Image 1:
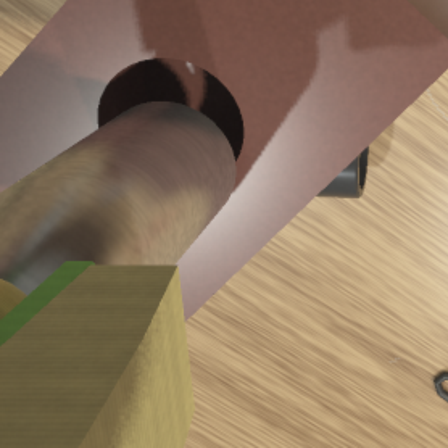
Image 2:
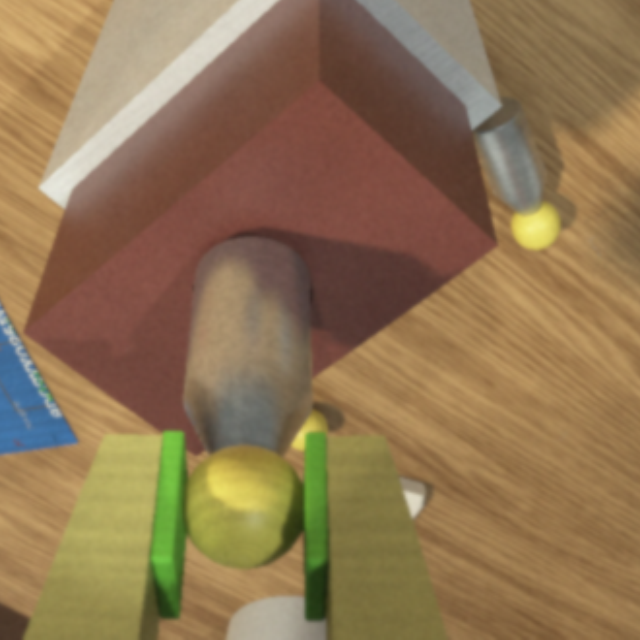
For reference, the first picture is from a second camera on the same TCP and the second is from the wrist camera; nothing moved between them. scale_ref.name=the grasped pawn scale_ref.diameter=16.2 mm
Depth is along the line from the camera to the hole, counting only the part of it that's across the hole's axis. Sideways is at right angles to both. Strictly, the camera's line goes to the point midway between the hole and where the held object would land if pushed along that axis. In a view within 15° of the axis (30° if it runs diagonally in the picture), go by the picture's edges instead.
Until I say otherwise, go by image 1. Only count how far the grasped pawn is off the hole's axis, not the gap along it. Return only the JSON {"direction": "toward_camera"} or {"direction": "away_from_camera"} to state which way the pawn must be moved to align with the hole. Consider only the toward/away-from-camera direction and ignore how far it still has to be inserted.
{"direction": "toward_camera"}
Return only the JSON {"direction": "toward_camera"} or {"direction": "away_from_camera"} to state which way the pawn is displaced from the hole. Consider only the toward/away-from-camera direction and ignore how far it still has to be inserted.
{"direction": "away_from_camera"}
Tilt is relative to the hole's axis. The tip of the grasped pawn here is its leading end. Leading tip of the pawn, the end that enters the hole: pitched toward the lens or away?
Away
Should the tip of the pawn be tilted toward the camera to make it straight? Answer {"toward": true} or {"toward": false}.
{"toward": true}
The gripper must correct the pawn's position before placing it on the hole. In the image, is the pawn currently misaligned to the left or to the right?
To the right
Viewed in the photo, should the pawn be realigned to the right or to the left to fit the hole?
Left
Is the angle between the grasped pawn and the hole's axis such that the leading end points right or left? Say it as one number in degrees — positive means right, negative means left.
4
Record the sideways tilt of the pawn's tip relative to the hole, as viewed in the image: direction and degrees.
Right, 4°
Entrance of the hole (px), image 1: (171, 126)
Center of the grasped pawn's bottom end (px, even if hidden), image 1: (169, 164)
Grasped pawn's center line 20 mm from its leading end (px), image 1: (82, 242)
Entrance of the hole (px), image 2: (252, 295)
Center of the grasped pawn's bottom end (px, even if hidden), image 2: (252, 278)
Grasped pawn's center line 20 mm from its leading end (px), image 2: (248, 382)
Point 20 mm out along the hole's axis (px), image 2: (244, 390)
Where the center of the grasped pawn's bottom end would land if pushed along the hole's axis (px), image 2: (252, 271)
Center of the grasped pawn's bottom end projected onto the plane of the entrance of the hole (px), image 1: (174, 158)
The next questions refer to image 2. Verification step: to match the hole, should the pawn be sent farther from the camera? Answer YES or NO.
YES
